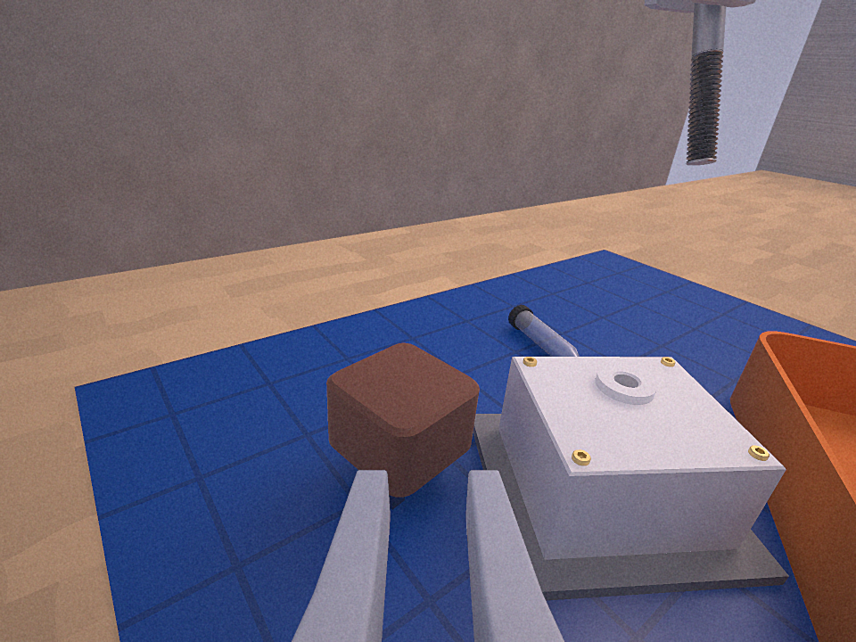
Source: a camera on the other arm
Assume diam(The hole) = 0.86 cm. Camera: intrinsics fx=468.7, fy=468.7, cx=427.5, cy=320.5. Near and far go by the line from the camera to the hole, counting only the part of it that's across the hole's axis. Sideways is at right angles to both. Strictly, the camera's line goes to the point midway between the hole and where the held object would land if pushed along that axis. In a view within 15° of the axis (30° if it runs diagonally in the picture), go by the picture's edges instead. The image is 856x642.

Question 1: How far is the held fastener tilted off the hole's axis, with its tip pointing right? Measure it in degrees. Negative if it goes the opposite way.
14
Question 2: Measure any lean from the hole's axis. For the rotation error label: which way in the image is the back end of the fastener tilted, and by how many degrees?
Left, 14°
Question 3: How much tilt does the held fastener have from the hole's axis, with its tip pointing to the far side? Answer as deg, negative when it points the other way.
-15
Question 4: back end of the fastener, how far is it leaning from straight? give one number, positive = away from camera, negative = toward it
+15°
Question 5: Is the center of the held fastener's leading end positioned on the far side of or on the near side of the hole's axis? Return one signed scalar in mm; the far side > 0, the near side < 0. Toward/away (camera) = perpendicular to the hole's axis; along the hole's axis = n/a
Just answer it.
0
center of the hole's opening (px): (626, 379)
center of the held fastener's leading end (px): (701, 163)
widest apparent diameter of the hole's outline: 26 px
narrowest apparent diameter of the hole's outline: 12 px
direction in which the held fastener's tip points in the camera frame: [0.02, 0.99, 0.14]
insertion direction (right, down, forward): [-0.07, 0.88, 0.47]
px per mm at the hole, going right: 3.0
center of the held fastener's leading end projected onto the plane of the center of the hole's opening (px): (628, 379)
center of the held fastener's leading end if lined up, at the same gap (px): (698, 163)
